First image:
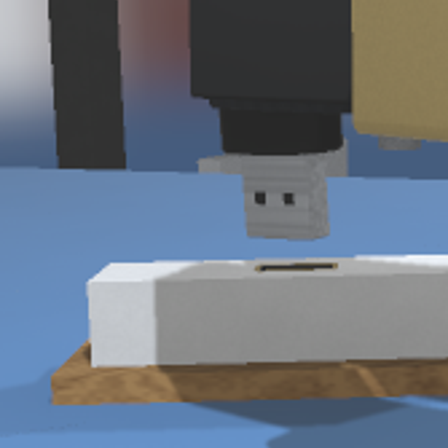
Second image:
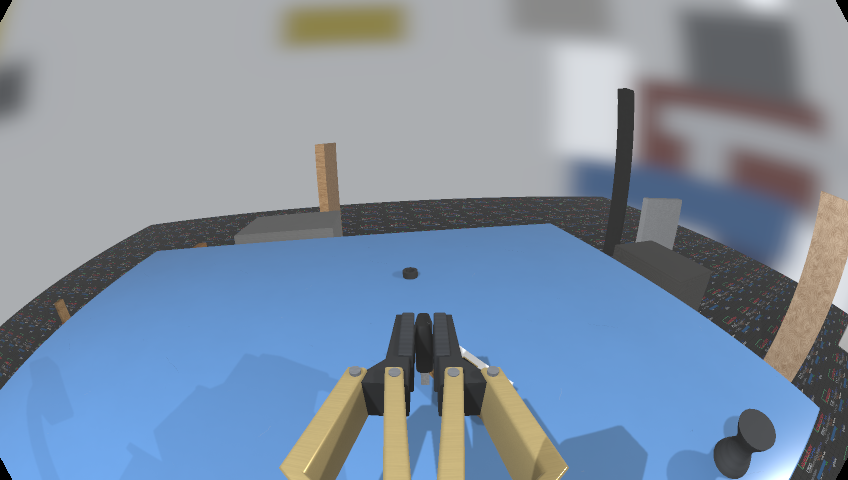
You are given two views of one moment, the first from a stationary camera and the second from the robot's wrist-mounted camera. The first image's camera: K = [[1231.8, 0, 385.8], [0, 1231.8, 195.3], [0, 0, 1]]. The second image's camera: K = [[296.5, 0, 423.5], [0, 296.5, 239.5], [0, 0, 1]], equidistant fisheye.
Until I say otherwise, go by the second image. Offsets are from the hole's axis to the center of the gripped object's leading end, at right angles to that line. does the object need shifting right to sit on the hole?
yes
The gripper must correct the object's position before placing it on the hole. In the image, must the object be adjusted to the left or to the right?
To the right
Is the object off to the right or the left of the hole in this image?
The left
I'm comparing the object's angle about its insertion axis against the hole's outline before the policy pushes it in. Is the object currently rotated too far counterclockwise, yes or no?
No.
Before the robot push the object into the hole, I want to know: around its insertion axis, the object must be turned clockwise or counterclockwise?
Counterclockwise
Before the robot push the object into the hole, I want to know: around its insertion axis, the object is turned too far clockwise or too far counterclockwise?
Too far clockwise
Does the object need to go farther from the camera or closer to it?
Farther from the camera, by 24.7 mm.
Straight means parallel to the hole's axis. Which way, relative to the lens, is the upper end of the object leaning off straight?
Away from the lens
